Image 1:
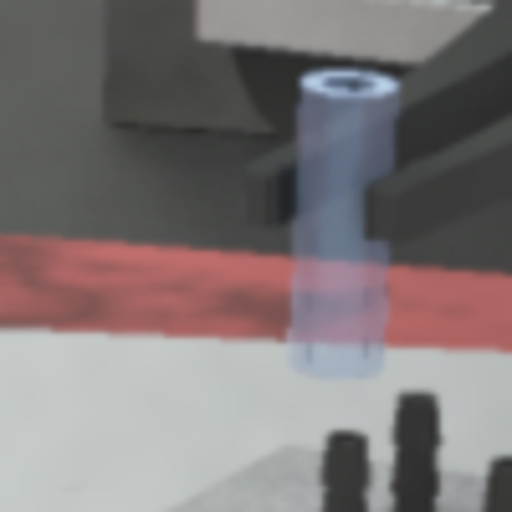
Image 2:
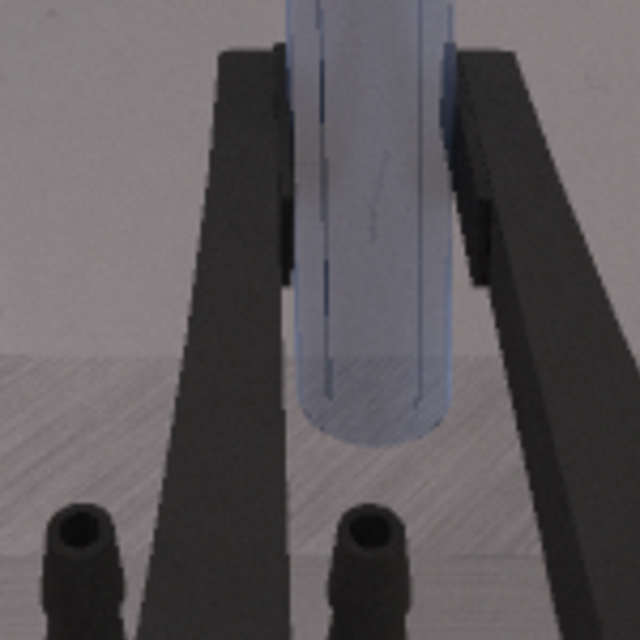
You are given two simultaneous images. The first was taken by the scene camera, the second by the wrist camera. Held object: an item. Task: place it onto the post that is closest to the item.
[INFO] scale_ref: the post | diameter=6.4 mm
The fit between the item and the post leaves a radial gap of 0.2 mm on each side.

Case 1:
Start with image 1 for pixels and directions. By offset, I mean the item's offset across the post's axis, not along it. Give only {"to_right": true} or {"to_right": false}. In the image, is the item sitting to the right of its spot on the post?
{"to_right": false}
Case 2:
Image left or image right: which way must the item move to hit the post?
Image right
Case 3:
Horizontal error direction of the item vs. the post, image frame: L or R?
L
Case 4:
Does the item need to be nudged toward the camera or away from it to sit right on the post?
Away from it
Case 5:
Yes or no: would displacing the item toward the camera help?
No
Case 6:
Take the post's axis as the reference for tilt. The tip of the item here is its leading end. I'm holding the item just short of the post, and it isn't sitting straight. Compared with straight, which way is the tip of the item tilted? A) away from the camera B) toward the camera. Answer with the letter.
A
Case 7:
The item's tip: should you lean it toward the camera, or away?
toward
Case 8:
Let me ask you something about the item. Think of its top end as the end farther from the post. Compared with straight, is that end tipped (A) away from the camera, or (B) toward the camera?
B
